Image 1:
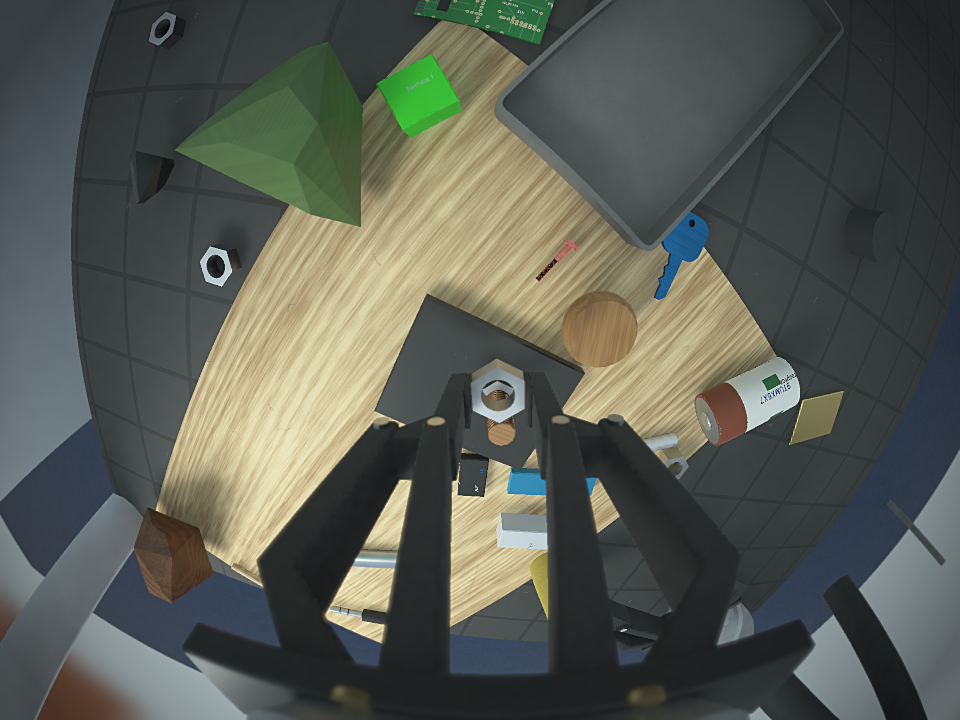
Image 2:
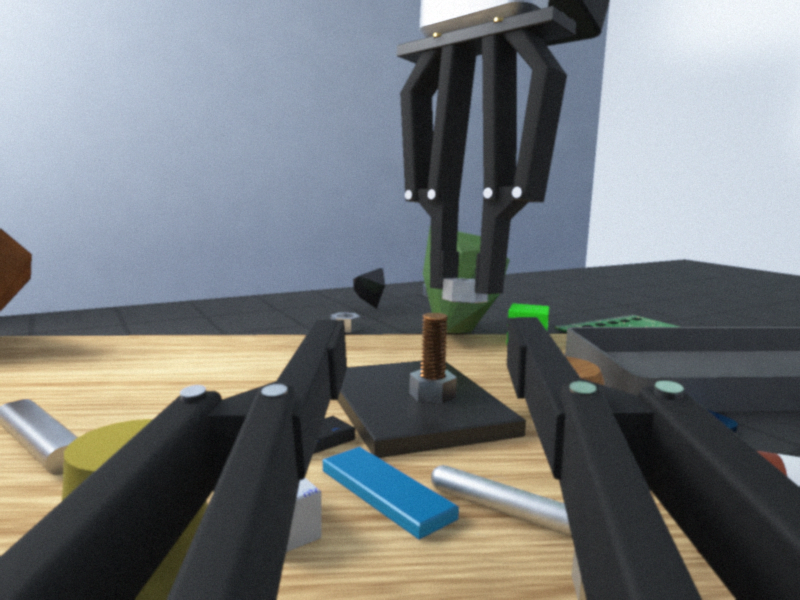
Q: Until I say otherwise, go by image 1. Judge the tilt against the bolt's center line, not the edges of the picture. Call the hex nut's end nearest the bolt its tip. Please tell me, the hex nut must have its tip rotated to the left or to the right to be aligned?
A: To the left.

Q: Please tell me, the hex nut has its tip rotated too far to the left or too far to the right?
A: Too far to the right.

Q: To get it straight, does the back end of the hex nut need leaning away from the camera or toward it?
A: Away from the camera

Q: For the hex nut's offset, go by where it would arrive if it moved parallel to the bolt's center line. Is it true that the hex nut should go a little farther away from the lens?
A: Yes
